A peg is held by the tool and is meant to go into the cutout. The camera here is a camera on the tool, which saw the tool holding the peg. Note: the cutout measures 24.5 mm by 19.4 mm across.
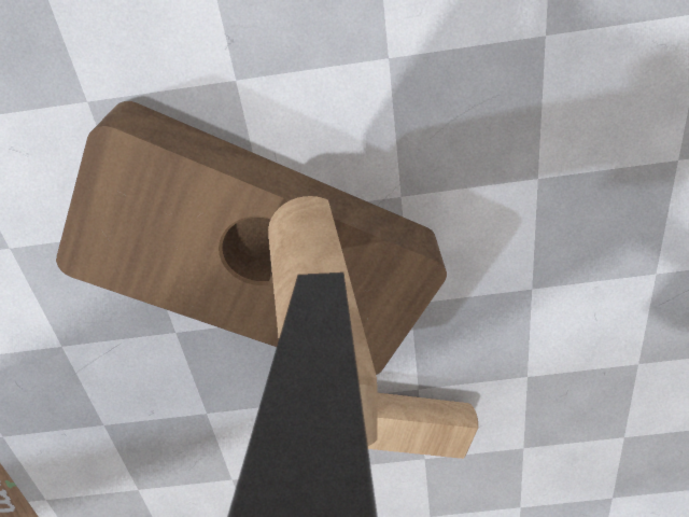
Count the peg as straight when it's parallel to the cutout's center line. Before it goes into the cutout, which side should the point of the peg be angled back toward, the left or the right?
It should be angled back toward the right.

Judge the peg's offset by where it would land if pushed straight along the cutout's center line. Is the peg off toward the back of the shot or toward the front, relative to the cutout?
Toward the front

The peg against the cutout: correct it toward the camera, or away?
away

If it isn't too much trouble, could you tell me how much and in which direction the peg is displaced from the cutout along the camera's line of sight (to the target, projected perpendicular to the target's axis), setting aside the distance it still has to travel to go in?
13 mm toward the camera

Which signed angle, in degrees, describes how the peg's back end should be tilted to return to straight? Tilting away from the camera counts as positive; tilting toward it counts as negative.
-2°

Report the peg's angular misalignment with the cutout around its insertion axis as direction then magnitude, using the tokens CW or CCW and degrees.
CCW 28

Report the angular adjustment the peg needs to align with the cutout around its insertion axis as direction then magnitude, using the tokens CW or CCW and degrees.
CW 28

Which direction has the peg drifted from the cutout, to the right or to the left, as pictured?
It has drifted to the right.

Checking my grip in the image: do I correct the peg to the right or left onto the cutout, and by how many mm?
Left, 14 mm

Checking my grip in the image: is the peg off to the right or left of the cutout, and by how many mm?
Right, 14 mm
